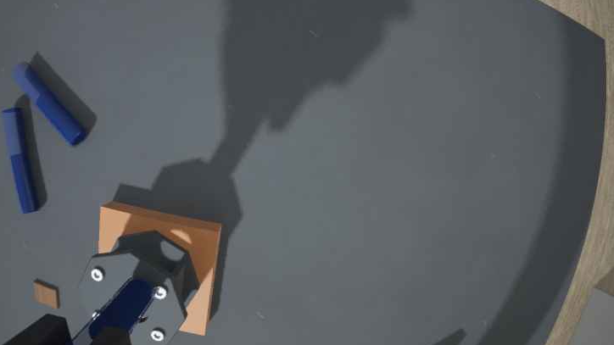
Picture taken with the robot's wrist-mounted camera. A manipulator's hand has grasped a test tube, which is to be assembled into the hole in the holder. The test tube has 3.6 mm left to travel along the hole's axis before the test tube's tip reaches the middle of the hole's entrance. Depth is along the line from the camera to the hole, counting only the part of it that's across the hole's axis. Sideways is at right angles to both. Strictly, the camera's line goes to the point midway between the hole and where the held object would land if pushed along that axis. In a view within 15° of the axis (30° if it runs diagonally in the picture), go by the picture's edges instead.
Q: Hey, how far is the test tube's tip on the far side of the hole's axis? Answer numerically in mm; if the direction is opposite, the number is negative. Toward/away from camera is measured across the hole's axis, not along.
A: -14.3

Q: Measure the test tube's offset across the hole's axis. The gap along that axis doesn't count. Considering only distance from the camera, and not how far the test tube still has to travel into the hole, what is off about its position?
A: It is too close to the camera

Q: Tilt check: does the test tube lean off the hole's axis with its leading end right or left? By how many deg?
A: 0°

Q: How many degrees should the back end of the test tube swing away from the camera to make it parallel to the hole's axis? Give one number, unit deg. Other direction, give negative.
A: 0
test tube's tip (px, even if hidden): (140, 289)
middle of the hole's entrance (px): (133, 309)
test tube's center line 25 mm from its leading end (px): (117, 319)
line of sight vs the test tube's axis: 35°
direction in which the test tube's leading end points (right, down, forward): [0.04, -0.01, 1.00]
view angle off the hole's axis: 39°
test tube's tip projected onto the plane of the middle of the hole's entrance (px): (143, 286)
